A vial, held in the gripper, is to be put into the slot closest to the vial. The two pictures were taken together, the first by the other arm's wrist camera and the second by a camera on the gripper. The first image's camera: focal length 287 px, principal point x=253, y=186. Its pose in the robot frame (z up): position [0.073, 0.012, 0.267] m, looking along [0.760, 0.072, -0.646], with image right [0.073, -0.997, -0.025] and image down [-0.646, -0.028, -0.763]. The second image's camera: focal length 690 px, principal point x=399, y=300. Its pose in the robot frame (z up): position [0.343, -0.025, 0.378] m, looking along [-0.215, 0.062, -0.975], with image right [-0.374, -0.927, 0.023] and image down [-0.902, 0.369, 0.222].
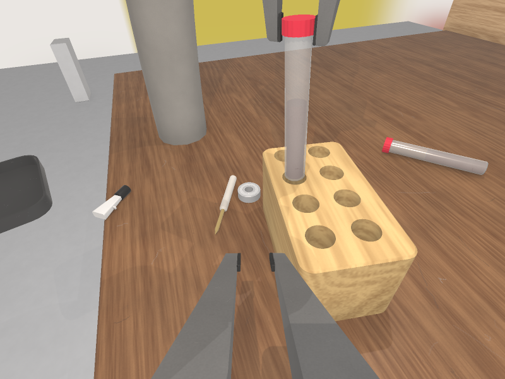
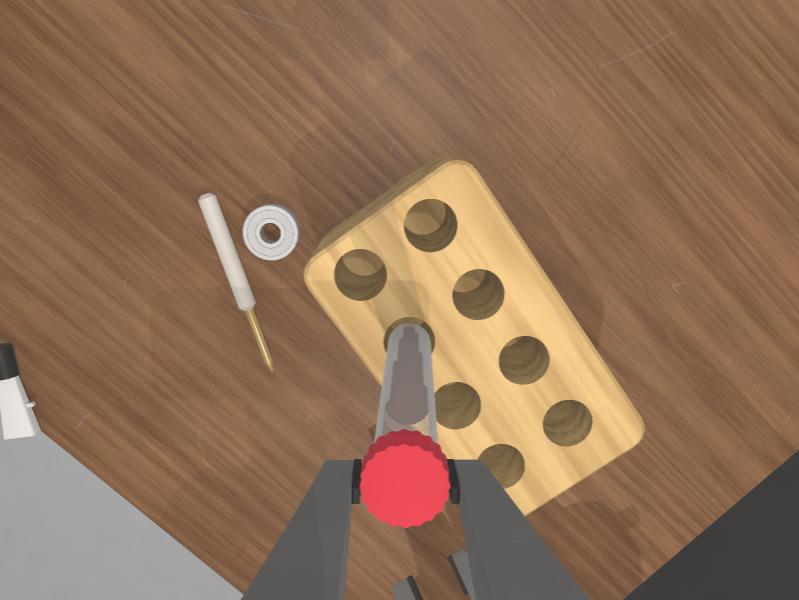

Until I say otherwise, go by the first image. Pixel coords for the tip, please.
x=294, y=175
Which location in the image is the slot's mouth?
x=294, y=177
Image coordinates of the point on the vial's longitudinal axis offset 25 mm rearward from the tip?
x=295, y=150
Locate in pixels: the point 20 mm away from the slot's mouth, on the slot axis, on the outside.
x=296, y=157
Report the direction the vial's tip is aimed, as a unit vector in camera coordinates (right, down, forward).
[0.07, 0.78, 0.63]
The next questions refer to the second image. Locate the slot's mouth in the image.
x=409, y=342
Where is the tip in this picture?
x=409, y=343
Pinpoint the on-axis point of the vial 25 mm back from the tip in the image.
x=408, y=362
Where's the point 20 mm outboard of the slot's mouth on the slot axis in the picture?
x=411, y=357
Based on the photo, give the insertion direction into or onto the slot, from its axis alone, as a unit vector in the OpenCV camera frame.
[-0.02, -0.22, 0.97]
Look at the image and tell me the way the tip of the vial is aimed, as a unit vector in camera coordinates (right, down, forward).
[0.02, -0.22, 0.98]
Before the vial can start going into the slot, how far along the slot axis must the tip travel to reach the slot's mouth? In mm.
1.5 mm
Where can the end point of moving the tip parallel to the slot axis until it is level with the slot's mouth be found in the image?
x=409, y=342
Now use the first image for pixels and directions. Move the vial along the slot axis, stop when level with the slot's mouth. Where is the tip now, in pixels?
x=294, y=177
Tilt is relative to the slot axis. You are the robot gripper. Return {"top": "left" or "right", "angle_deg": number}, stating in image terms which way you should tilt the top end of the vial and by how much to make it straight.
{"top": "right", "angle_deg": 3}
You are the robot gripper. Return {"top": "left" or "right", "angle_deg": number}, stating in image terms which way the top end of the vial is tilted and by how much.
{"top": "left", "angle_deg": 3}
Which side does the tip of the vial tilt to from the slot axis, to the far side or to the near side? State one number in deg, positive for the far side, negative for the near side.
-1
